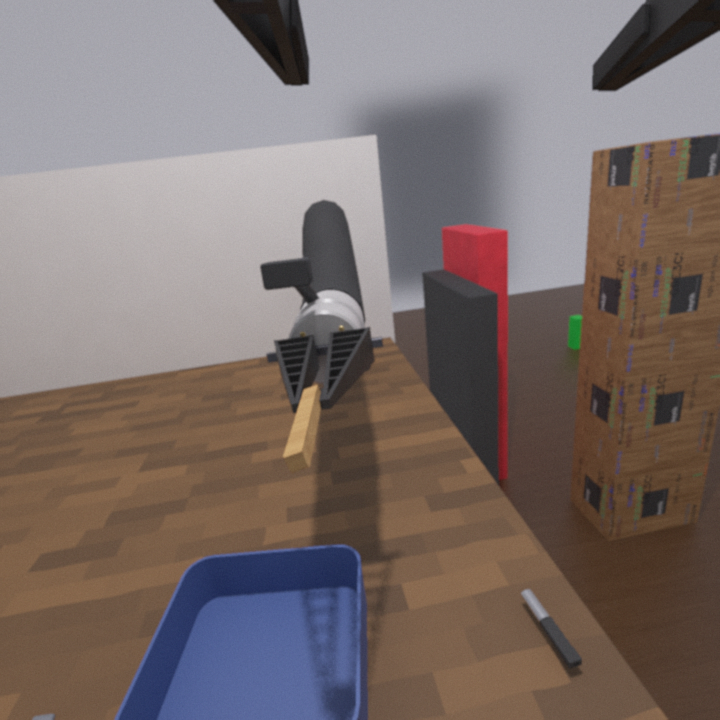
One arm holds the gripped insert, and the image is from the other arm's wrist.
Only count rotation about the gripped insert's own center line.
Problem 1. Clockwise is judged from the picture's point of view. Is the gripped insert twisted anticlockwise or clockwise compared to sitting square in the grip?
anticlockwise

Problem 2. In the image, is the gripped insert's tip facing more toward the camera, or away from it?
toward
